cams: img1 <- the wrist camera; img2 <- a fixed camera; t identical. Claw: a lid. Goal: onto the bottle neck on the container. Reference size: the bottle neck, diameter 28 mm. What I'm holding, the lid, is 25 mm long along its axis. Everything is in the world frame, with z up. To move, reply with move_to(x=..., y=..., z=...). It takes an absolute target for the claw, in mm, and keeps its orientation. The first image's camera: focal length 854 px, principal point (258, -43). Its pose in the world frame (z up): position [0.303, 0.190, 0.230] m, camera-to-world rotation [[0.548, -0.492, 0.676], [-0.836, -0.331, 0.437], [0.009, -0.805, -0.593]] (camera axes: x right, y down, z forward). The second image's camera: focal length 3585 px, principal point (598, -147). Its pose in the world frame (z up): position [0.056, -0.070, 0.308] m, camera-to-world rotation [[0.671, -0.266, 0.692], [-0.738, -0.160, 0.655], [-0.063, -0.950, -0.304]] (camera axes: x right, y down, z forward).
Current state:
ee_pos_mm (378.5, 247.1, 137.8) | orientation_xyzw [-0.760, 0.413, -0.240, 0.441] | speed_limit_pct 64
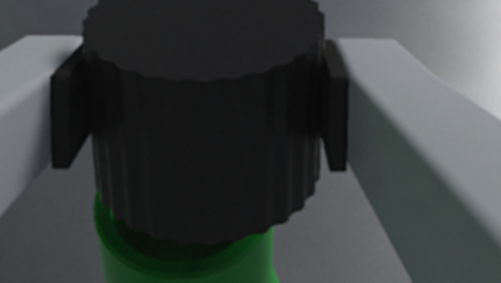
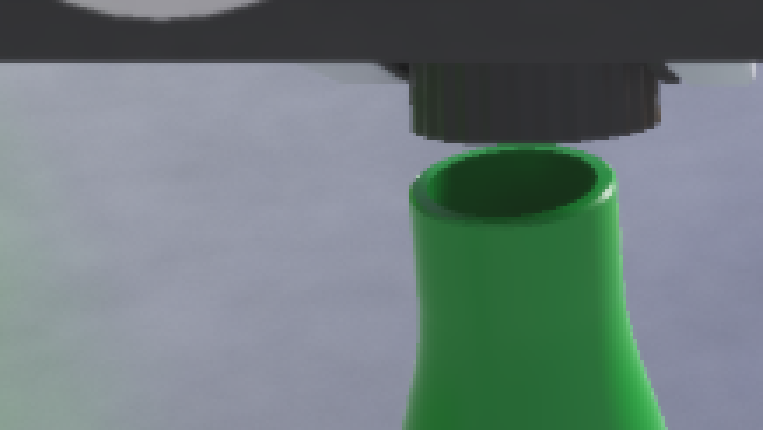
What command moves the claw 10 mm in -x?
move_to(x=368.5, y=247.1, z=137.8)
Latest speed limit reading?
64%
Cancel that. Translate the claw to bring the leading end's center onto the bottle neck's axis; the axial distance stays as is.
move_to(x=377.3, y=251.2, z=137.8)
